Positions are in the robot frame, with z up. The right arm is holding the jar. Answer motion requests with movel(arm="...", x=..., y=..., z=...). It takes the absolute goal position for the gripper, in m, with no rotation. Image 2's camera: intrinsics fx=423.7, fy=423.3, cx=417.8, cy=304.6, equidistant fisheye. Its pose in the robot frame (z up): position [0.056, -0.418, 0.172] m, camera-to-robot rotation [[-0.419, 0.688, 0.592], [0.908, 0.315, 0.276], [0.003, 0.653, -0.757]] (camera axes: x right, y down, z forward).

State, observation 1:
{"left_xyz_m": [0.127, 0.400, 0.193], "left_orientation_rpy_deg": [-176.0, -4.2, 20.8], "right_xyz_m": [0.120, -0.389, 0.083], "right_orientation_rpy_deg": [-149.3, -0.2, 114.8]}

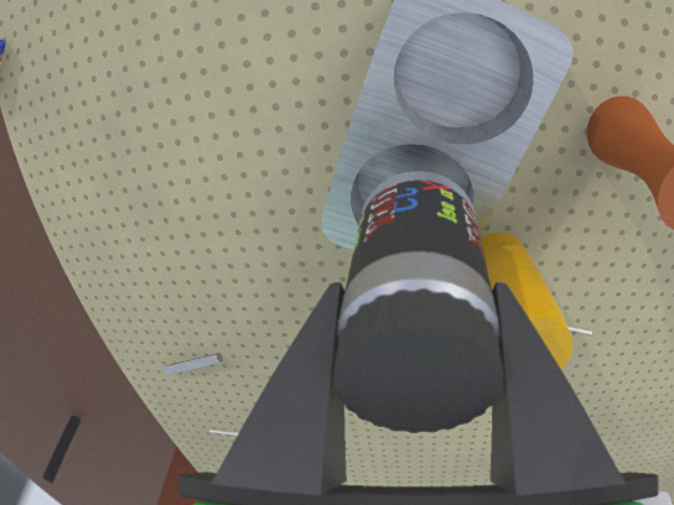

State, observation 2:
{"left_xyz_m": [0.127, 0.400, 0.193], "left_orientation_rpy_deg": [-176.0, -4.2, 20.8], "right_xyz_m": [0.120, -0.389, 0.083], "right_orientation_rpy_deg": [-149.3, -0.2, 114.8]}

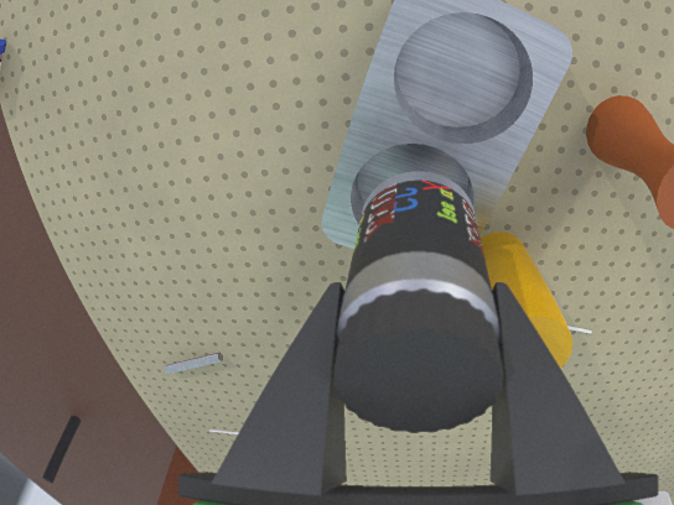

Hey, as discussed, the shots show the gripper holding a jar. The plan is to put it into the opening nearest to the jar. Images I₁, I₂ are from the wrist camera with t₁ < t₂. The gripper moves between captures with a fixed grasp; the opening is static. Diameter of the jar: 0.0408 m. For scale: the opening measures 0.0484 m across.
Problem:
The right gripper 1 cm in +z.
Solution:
movel(arm="right", x=0.120, y=-0.389, z=0.093)

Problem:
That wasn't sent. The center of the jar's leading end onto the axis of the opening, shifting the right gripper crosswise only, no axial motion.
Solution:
movel(arm="right", x=0.121, y=-0.391, z=0.083)

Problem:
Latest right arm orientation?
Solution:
[-149.3, -0.2, 114.8]
